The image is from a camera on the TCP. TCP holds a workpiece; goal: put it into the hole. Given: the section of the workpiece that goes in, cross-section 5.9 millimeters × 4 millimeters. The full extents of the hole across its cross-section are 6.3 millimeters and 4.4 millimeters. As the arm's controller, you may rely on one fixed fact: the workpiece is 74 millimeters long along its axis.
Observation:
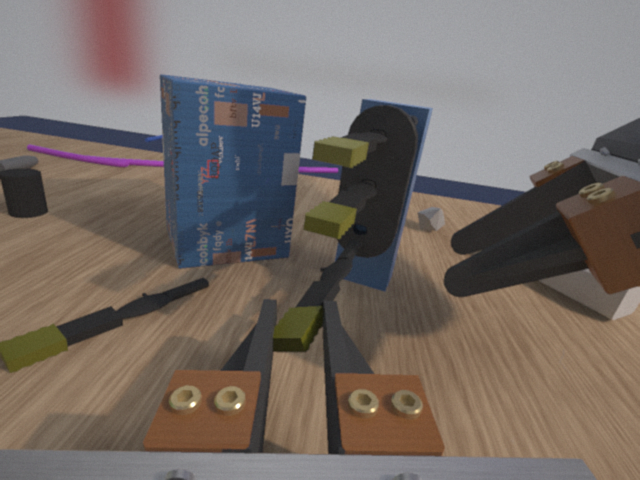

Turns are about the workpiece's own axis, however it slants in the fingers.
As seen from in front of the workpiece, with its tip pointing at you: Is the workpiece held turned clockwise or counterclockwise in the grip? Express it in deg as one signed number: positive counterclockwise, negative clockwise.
-18.2
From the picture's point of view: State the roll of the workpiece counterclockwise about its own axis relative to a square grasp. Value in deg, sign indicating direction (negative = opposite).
18.2
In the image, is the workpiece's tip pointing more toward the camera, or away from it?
away
